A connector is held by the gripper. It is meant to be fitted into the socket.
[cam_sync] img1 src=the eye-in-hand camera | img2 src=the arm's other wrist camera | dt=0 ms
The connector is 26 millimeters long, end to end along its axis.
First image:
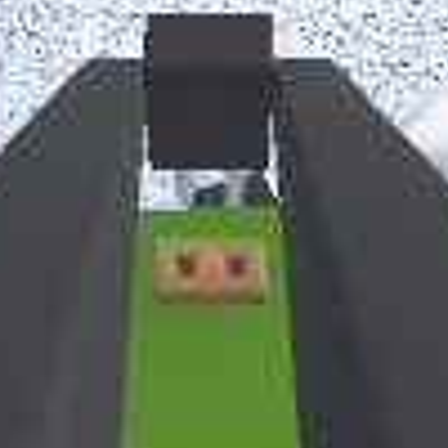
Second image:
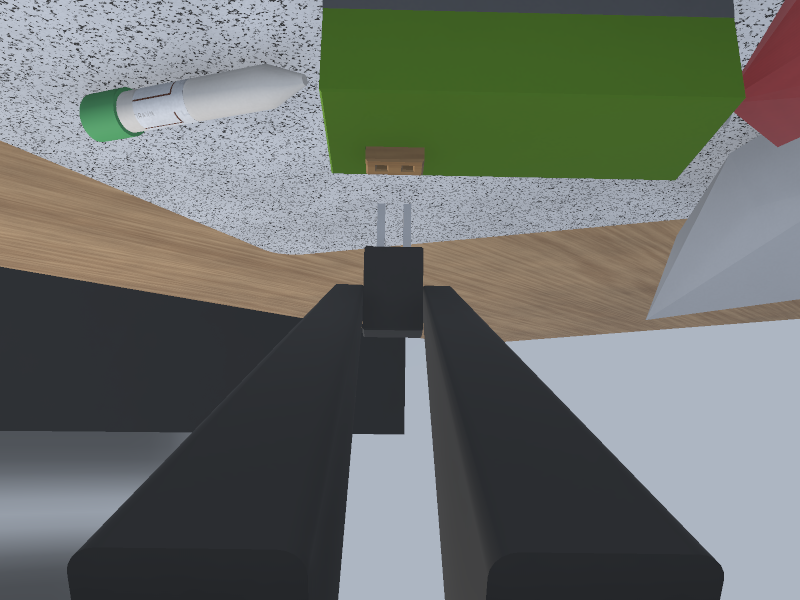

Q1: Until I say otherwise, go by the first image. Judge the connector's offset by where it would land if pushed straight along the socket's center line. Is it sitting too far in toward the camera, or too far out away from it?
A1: Too far out away from it
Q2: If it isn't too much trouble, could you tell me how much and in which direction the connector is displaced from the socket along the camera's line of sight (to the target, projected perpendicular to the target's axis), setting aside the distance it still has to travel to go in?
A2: 4.3 mm away from the camera
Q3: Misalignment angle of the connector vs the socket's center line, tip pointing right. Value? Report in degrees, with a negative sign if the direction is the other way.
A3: 0.0
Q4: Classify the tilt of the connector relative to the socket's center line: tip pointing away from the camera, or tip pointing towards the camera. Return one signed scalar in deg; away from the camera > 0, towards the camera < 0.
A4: 0.0
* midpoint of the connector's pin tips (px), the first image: [209, 198]
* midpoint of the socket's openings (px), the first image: [210, 264]
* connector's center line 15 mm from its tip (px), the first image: [209, 112]
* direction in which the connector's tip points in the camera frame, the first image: [-0.01, 0.58, 0.81]
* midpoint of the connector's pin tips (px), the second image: [394, 205]
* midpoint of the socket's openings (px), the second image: [394, 168]
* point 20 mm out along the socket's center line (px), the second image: [393, 265]
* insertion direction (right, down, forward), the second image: [0.01, -0.96, 0.29]
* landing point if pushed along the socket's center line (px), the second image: [394, 178]
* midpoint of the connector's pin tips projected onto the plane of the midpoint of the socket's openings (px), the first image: [209, 228]
